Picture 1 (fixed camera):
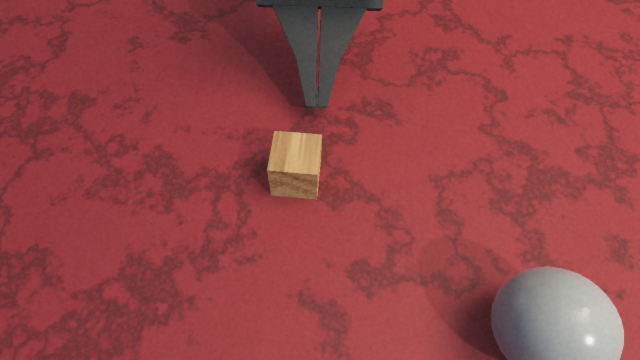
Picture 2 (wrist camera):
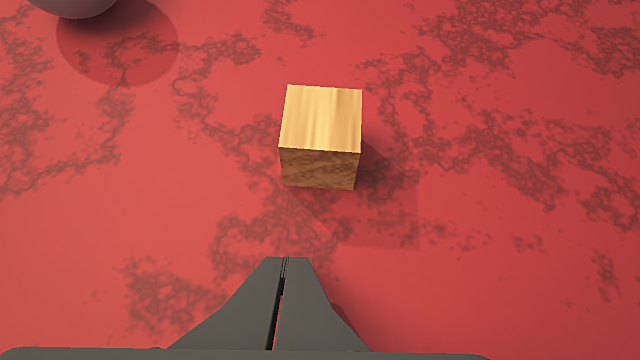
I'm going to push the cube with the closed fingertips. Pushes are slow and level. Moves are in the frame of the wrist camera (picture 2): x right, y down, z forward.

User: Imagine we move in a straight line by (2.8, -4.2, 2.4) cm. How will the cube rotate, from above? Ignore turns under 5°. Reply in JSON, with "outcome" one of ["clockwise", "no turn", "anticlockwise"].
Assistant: {"outcome": "anticlockwise"}

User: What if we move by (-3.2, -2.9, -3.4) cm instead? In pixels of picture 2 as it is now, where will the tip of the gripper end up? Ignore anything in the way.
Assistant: (163, 187)

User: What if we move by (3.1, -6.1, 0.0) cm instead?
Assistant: (371, 98)

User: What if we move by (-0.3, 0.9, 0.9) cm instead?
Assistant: (280, 282)
